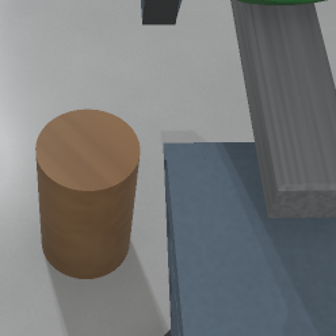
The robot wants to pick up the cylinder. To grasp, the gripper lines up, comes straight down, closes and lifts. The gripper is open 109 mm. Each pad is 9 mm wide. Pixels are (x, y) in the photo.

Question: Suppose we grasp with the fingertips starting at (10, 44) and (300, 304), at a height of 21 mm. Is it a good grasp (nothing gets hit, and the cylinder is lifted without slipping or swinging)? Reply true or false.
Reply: false
